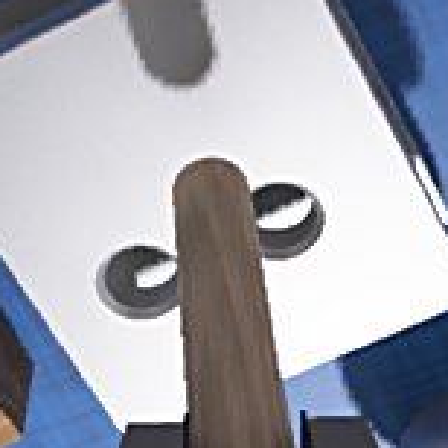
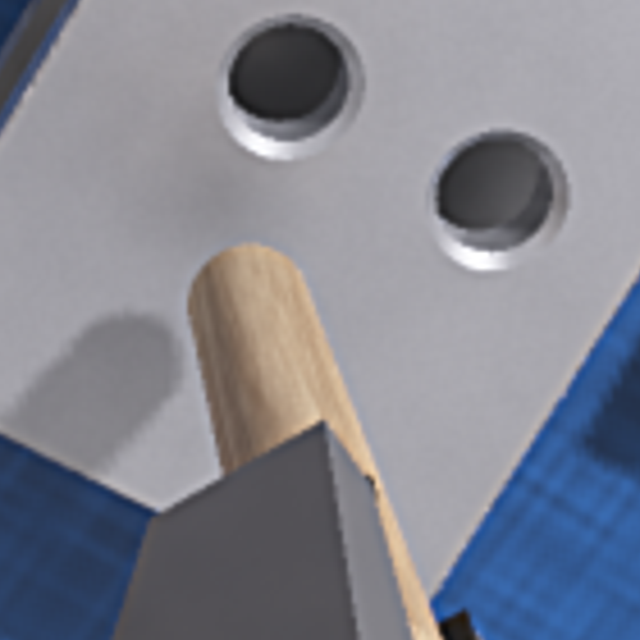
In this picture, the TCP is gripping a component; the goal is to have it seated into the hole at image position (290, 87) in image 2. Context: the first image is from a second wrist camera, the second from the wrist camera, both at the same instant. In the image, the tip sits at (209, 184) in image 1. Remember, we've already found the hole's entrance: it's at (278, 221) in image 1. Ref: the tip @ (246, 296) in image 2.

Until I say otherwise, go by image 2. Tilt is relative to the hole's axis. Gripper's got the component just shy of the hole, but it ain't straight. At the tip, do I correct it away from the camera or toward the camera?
Toward
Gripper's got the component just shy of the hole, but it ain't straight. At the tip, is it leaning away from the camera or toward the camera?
Away
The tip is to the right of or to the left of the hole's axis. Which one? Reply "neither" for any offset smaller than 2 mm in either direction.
Left
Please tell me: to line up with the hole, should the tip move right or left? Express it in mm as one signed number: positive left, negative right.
-11
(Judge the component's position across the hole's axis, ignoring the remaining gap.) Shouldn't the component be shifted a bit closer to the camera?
Yes
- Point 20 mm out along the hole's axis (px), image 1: (289, 297)
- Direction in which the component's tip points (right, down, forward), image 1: [-0.05, -0.39, 0.92]
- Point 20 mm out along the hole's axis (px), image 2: (320, 154)
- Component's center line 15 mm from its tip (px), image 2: (264, 358)
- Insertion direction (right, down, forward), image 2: [-0.11, -0.17, 0.98]
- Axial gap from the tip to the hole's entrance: 12 mm
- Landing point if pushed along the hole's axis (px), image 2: (233, 249)
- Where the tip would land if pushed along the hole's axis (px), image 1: (207, 145)
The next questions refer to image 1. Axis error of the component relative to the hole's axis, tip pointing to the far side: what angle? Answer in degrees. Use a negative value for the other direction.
-1
